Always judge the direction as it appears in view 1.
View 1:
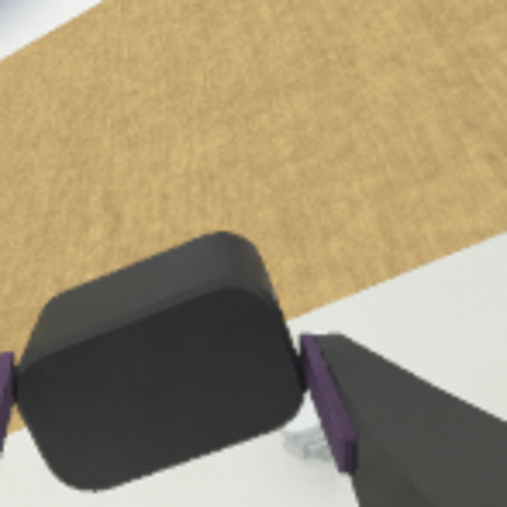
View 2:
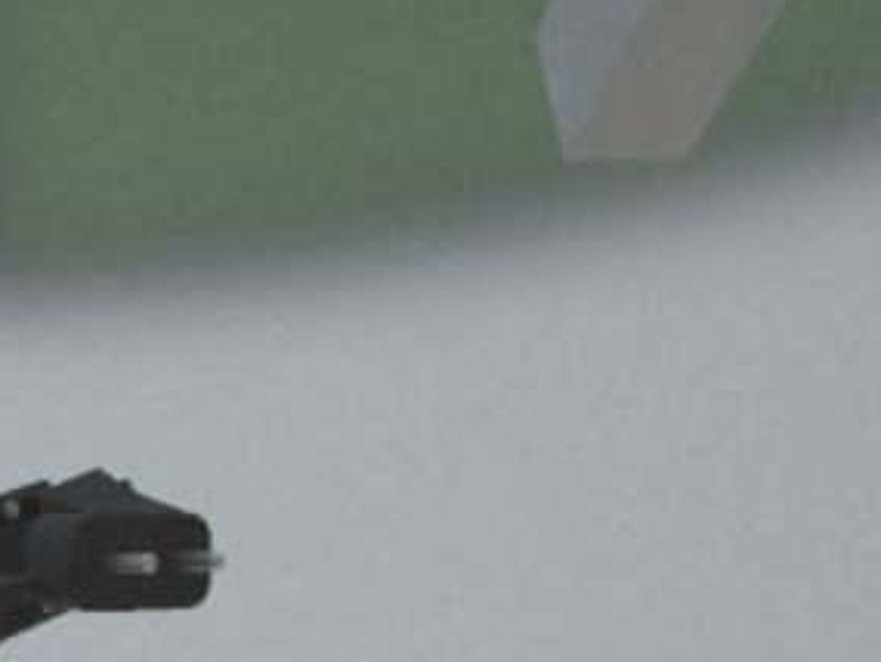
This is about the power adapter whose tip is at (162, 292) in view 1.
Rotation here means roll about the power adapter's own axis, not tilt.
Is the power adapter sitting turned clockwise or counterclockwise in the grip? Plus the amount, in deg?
Counterclockwise, 19°
